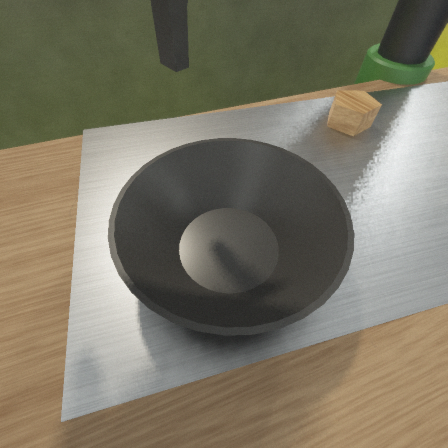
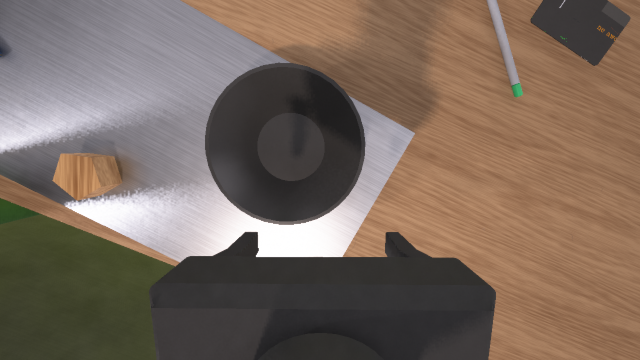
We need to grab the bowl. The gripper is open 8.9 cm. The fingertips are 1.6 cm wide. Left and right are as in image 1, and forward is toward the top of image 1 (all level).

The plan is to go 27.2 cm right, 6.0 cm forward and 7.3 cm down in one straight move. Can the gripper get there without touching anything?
Yes.
